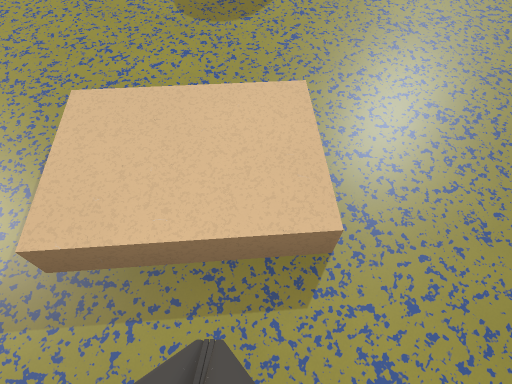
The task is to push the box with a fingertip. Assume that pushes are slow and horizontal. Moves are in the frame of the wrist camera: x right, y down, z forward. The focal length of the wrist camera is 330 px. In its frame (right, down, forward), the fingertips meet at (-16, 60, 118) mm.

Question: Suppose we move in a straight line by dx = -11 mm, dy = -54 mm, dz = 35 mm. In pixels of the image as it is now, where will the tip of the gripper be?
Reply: (197, 206)

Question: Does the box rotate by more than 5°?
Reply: No
